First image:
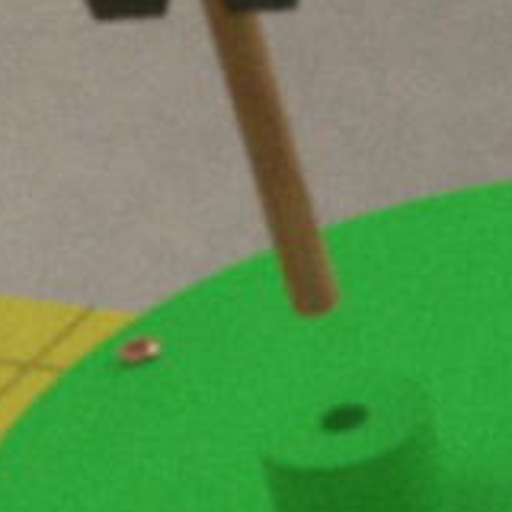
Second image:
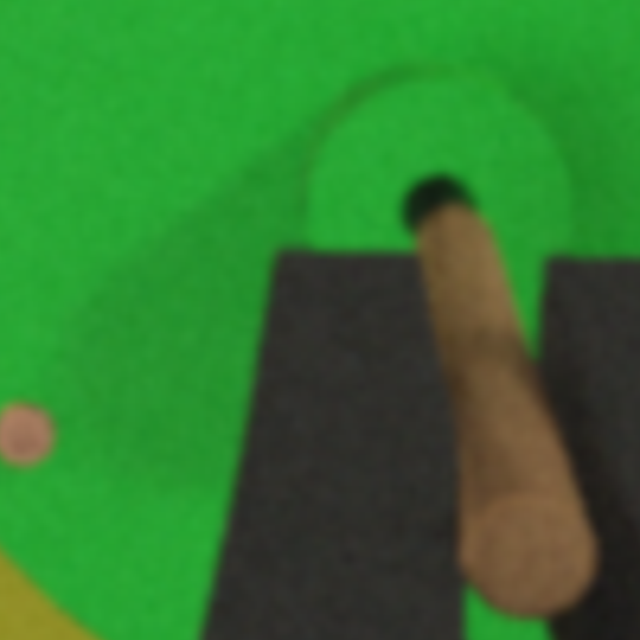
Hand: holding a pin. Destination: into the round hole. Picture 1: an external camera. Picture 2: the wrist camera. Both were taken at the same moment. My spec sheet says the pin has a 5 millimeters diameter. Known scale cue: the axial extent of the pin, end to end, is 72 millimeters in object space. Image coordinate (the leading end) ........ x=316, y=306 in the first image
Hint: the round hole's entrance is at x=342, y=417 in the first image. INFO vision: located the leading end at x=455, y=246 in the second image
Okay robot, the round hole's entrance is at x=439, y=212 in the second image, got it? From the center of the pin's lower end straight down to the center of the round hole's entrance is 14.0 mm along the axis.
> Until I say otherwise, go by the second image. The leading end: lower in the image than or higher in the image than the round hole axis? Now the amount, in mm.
0.0 mm
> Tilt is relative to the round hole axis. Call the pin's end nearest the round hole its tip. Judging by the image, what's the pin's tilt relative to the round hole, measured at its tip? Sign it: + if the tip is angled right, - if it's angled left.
2°
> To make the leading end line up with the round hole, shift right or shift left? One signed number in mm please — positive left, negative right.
0.1
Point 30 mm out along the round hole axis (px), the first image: x=283, y=175
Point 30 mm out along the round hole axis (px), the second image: x=475, y=291
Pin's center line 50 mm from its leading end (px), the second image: x=497, y=427
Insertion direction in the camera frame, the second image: [0.02, -0.15, 0.99]
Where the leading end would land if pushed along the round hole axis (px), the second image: x=439, y=212
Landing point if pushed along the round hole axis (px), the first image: x=343, y=417
